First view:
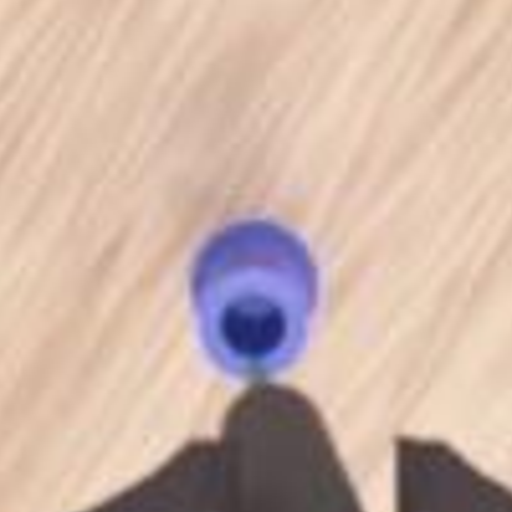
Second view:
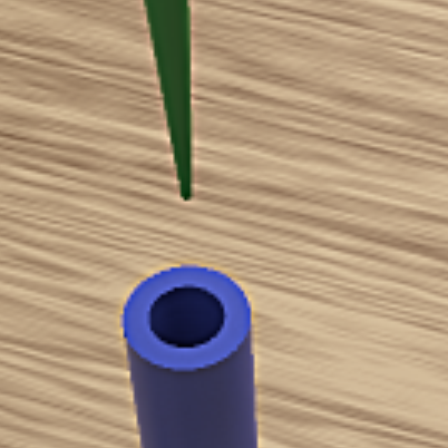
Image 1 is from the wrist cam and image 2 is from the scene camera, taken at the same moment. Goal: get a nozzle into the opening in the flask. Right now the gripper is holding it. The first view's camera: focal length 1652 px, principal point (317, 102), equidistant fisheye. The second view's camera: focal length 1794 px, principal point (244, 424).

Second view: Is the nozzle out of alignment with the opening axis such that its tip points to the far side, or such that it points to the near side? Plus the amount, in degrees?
Near side, 3°

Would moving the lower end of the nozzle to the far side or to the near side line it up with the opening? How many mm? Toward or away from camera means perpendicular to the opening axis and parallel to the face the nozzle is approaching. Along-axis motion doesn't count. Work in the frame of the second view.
Near side, 0.2 mm
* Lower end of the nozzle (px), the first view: (252, 360)
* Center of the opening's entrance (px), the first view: (253, 325)
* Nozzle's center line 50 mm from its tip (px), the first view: (274, 438)
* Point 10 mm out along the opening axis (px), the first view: (253, 335)
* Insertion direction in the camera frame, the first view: [-0.03, 0.00, 1.00]
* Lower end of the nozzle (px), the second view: (186, 195)
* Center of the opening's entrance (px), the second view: (186, 316)
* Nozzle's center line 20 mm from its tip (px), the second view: (173, 63)
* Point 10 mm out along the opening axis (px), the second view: (181, 266)
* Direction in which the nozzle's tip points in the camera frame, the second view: [0.05, 0.59, 0.81]
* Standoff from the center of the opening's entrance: 22.2 mm
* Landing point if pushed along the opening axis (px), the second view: (197, 314)
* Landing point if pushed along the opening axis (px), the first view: (253, 335)

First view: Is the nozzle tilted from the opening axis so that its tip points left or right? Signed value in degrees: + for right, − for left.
-3

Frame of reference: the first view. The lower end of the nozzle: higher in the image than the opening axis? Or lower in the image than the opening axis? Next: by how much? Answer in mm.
Lower, 1.4 mm

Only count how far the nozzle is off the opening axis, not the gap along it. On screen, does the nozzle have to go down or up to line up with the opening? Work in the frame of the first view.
Up
